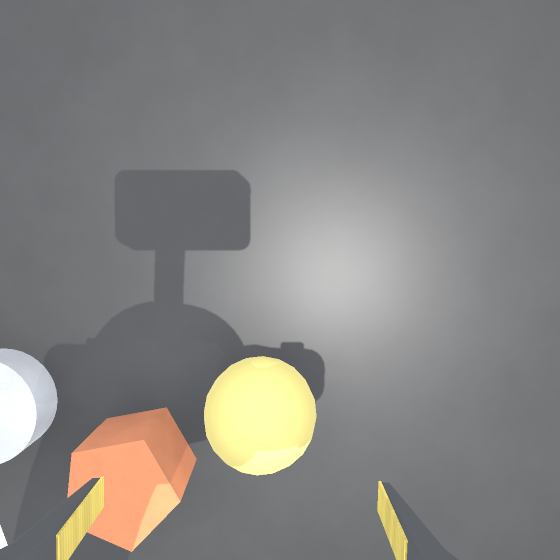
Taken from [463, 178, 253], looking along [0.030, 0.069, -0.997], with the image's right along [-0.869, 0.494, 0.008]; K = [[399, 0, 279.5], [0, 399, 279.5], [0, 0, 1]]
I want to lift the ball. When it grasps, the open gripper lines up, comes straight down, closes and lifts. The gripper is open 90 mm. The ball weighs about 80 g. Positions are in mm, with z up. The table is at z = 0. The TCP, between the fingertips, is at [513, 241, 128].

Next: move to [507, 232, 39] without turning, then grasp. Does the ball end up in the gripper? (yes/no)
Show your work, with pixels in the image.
Open fingertips: [173, 375] and [337, 378]
Their height above the table: 39 mm
Way in: clear.
The fingers overlap it by 18 mm from their tips.
They meet a corner or a slope.
That's too steep for friction to hold.
Answer: no
